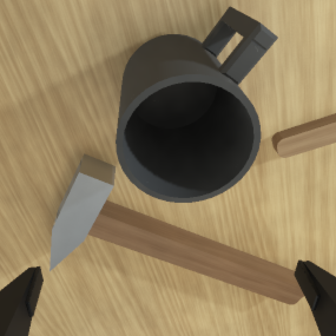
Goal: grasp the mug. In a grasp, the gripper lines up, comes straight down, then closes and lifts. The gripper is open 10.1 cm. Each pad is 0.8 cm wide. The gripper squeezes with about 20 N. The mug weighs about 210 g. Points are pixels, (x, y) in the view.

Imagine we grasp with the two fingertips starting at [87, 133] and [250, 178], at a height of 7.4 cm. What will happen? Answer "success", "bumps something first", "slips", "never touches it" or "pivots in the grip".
success
